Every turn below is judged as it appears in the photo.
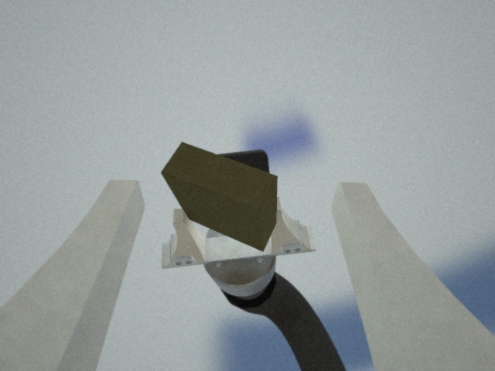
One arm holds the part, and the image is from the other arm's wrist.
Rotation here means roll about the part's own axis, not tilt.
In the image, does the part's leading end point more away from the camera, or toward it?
Toward
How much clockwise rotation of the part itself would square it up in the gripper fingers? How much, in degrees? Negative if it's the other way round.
-31
